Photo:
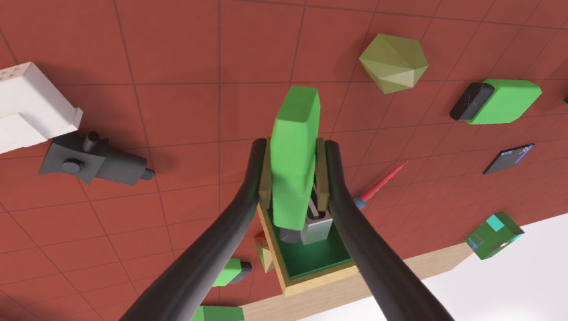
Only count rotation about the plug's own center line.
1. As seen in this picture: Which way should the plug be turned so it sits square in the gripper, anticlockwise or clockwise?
Anticlockwise
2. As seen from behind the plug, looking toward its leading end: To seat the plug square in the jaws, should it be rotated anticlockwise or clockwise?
Anticlockwise
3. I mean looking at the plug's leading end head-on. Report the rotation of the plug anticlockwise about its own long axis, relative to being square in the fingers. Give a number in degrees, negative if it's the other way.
+10.6
